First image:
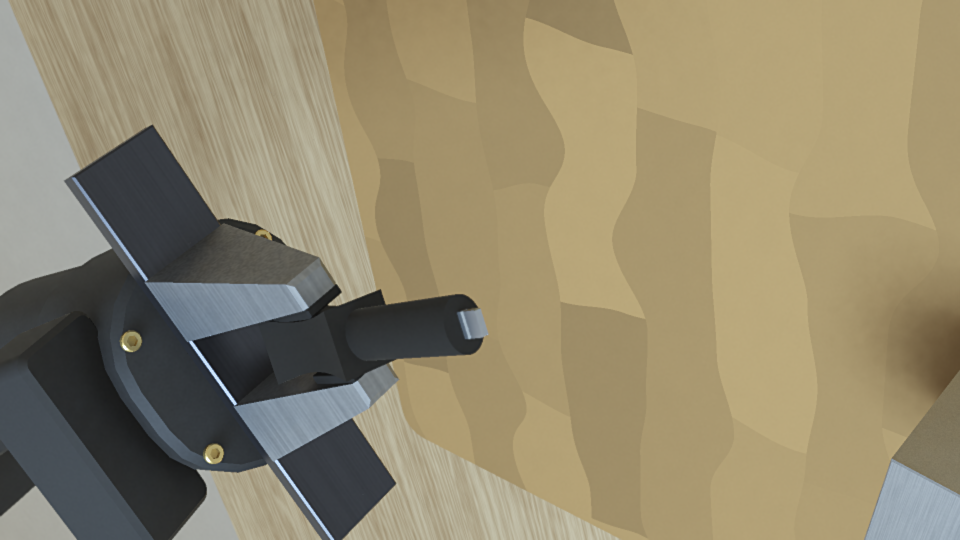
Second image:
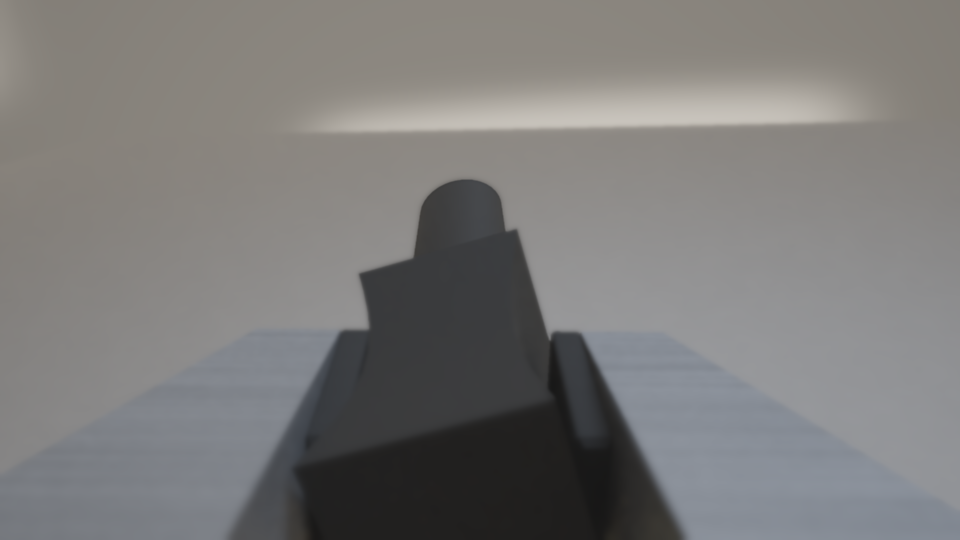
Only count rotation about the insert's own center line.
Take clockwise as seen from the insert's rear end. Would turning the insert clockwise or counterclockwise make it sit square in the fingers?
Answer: Clockwise

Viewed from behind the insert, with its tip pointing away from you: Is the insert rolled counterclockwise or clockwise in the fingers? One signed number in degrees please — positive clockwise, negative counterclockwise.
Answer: -17

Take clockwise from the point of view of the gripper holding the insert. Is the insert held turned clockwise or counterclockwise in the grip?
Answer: Counterclockwise

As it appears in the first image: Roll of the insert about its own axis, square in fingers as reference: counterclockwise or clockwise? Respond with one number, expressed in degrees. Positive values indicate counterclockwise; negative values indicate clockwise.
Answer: -17
